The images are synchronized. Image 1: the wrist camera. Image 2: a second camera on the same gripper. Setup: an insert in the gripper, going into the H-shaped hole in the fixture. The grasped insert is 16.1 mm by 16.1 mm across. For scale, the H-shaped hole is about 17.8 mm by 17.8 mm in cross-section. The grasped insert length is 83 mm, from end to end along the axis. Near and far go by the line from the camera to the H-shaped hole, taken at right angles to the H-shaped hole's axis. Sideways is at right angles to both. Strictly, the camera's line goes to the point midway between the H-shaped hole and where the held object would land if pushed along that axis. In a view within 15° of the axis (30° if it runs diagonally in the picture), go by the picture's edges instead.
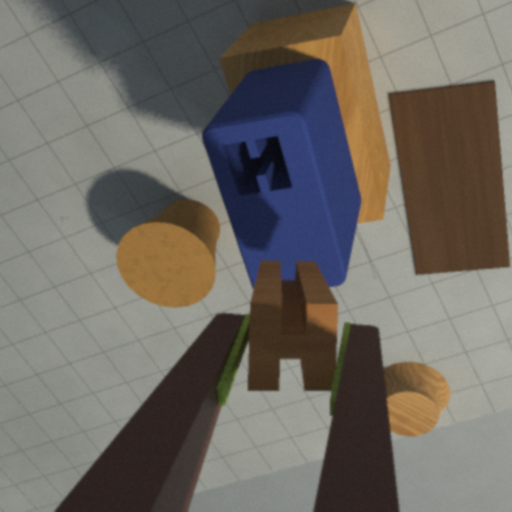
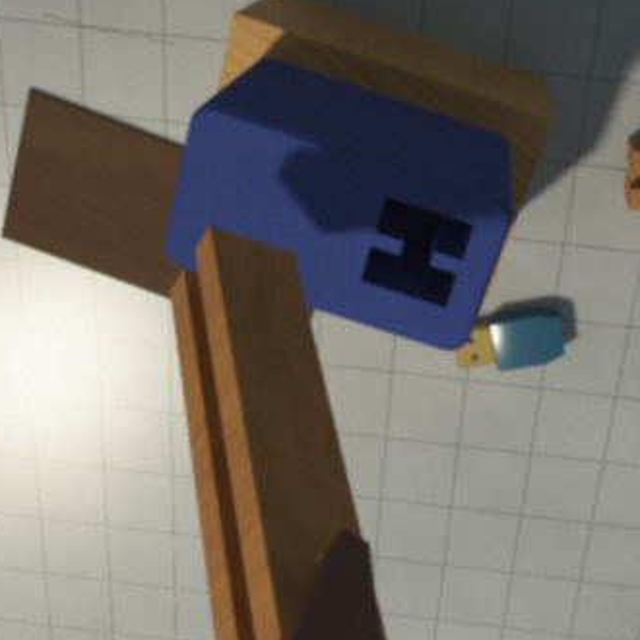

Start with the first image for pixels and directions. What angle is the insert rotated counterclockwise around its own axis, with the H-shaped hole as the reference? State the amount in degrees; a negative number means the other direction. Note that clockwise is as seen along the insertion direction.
-14
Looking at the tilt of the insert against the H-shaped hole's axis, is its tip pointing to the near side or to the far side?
far side
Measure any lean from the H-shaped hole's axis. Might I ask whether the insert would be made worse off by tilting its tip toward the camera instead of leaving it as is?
No
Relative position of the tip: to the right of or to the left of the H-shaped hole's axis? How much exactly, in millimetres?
22.0 mm right
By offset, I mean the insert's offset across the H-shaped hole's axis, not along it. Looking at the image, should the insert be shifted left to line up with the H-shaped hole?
Yes
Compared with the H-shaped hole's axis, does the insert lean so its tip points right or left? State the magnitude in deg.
1° left
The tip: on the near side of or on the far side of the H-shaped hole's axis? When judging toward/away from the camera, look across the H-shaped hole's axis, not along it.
far side
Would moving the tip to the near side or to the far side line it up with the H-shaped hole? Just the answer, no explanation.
near side
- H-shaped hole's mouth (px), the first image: (258, 166)
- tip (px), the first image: (287, 287)
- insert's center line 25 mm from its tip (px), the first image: (288, 300)
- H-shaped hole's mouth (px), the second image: (416, 253)
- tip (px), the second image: (231, 272)
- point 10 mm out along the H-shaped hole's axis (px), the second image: (412, 270)
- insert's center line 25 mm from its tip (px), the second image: (251, 377)
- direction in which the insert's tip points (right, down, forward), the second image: [-0.22, -0.76, 0.61]
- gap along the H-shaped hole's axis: 23.4 mm
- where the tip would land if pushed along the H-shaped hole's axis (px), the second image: (258, 232)
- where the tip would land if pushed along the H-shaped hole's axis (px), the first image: (300, 247)
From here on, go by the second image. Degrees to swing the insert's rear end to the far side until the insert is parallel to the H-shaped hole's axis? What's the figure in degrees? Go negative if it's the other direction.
-15
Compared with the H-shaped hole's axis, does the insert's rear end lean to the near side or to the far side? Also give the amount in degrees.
15° to the far side
